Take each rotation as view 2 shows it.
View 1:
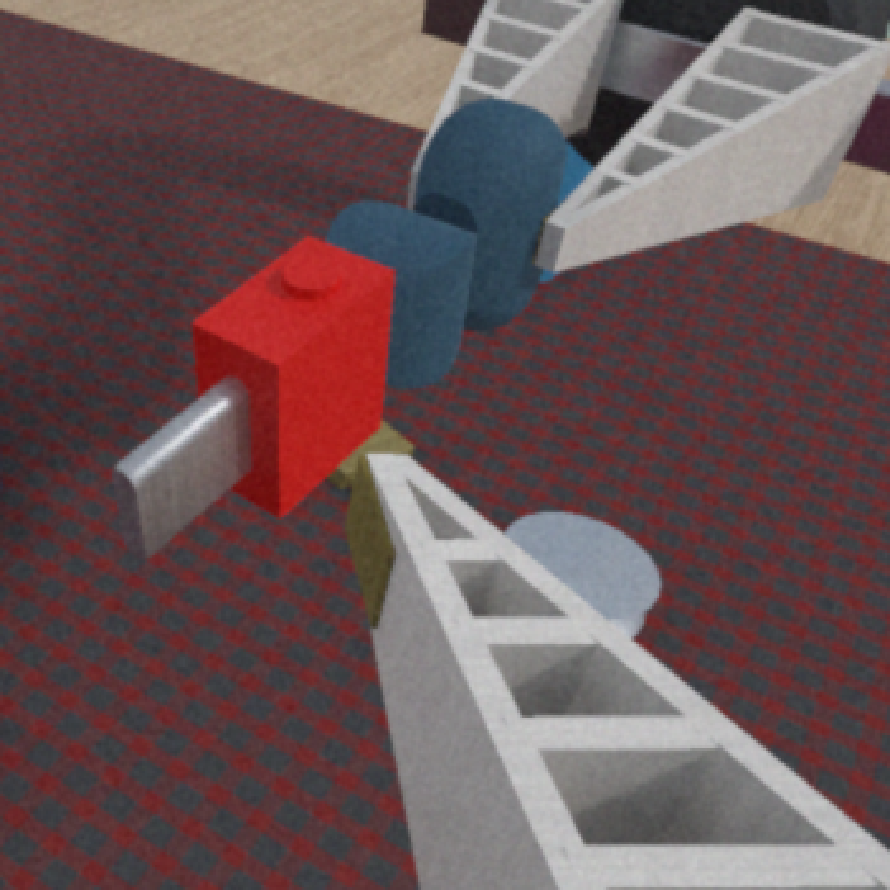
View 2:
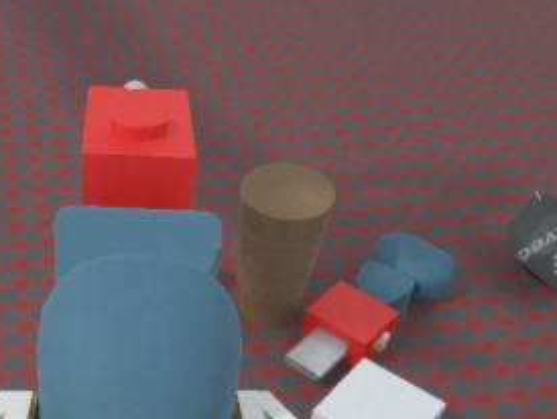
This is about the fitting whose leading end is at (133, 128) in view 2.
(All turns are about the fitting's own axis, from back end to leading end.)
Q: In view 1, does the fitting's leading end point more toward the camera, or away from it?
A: Toward
